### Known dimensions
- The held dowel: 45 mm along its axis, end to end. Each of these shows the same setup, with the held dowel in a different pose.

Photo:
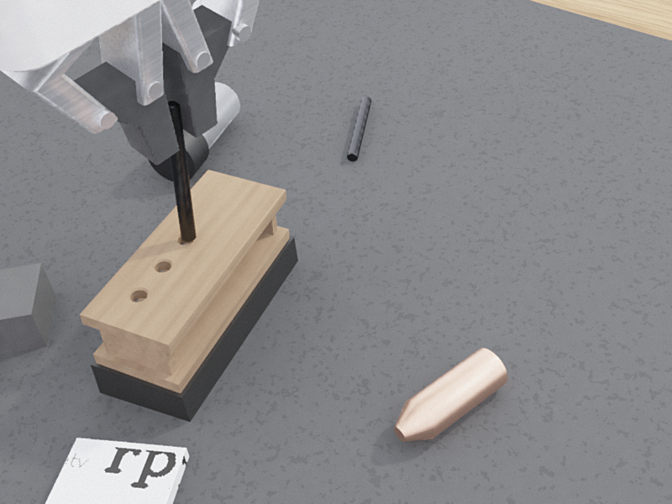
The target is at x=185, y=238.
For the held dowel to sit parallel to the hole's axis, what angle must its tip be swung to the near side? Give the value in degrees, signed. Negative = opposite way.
-8.2

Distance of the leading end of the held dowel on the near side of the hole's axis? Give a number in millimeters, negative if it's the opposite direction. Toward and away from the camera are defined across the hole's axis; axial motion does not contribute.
1.8
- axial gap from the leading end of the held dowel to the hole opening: 1.3 mm

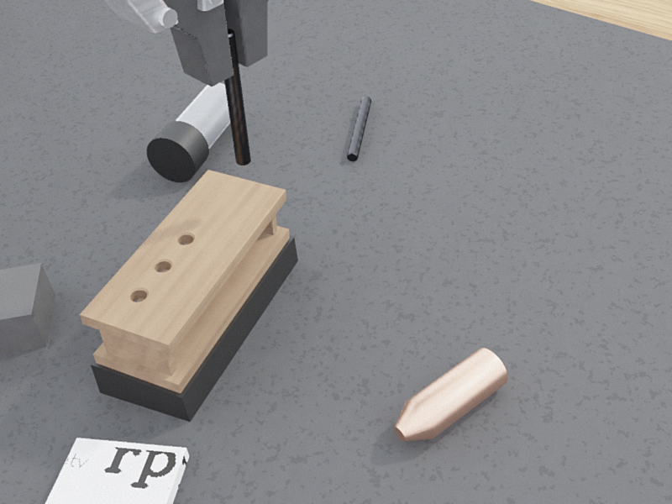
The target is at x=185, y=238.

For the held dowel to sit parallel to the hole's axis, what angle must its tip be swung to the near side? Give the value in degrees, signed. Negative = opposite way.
1.7

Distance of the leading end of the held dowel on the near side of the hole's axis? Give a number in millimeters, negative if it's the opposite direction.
-11.4
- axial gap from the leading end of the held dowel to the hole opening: 17.8 mm

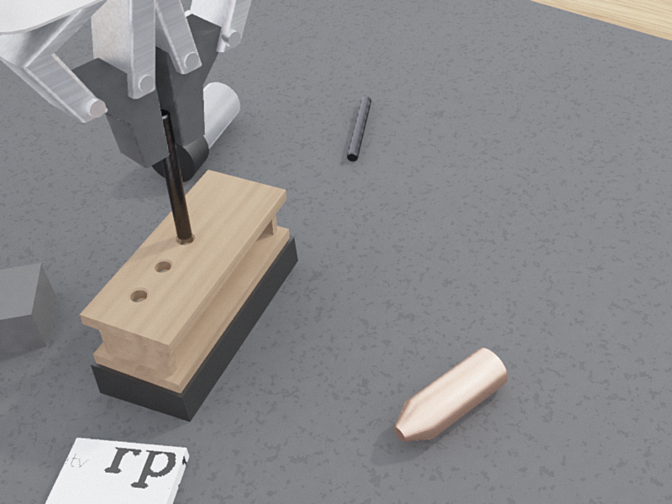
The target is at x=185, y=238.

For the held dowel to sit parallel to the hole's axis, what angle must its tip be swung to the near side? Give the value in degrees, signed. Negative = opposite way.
0.0

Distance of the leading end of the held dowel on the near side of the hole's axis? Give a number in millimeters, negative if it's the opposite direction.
0.0
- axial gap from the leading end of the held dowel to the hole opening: 1.2 mm

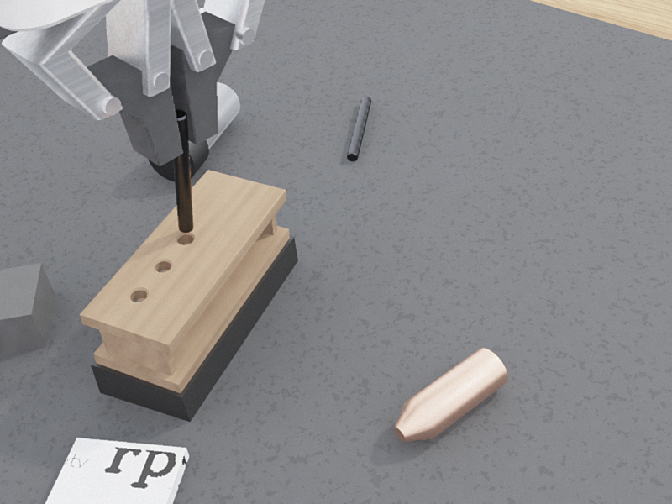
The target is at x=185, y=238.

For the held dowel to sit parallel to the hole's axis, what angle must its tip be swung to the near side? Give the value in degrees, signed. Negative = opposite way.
6.1

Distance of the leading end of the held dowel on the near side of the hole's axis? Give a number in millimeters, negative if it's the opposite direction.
-2.5
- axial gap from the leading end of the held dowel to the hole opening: 1.9 mm
